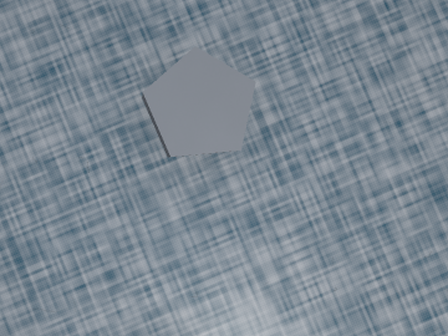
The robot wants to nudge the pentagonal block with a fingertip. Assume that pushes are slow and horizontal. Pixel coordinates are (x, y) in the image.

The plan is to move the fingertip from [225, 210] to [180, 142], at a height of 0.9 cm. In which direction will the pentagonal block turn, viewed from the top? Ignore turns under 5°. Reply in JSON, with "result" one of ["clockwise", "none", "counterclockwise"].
{"result": "clockwise"}
